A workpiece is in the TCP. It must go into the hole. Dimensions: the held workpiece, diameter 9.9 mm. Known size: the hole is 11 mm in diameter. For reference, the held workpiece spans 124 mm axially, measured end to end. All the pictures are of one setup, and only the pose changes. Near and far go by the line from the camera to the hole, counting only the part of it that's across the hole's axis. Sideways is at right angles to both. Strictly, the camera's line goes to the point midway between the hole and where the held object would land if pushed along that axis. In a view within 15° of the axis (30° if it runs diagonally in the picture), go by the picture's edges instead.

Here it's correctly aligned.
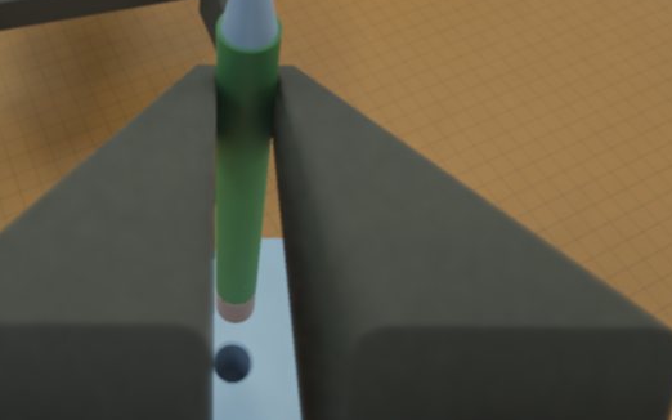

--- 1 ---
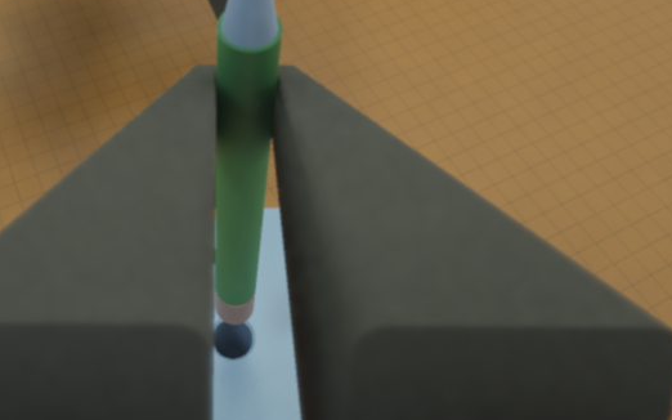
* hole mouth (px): (232, 337)

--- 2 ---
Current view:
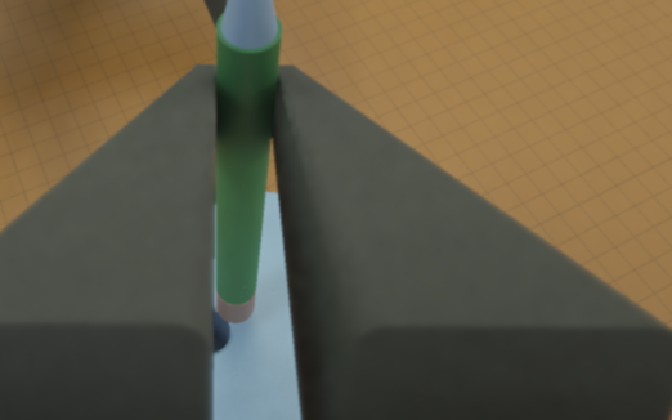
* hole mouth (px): (209, 330)

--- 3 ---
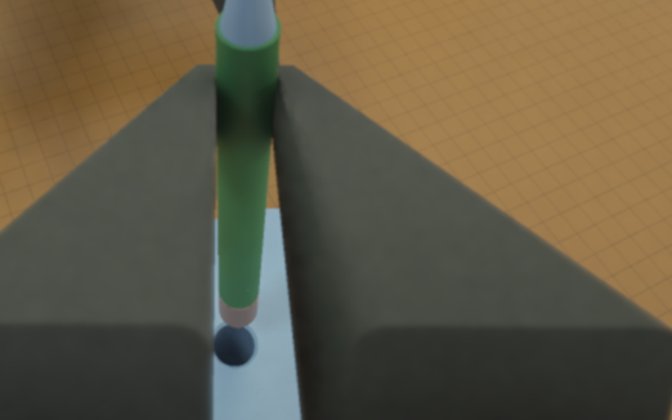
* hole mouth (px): (234, 343)

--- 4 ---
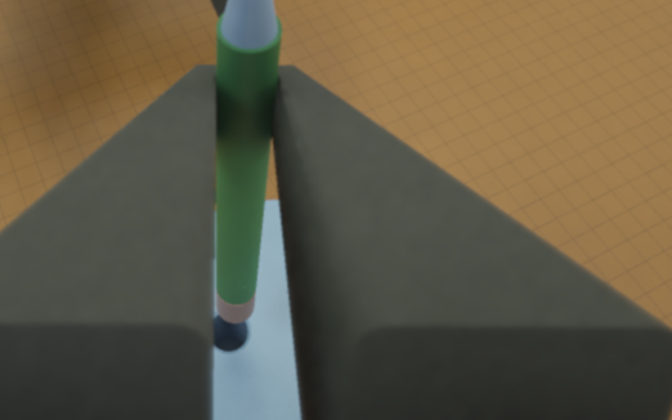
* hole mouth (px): (228, 330)

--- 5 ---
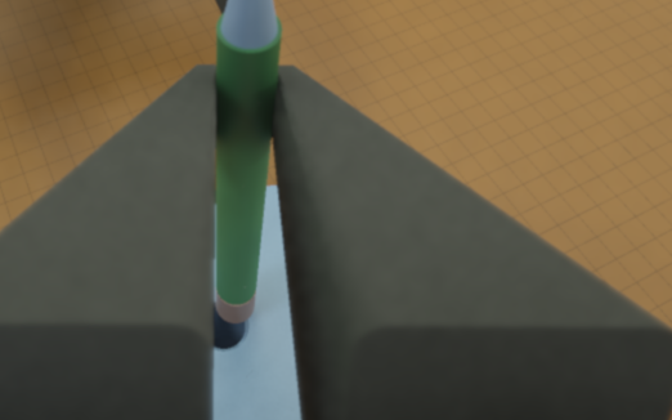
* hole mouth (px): (223, 325)

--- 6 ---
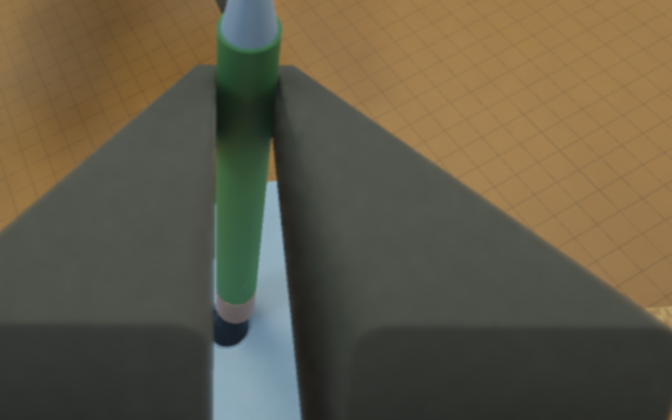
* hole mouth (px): (227, 323)

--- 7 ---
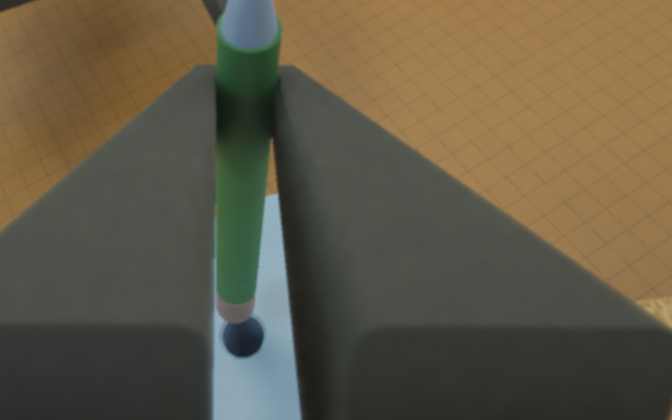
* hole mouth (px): (242, 335)
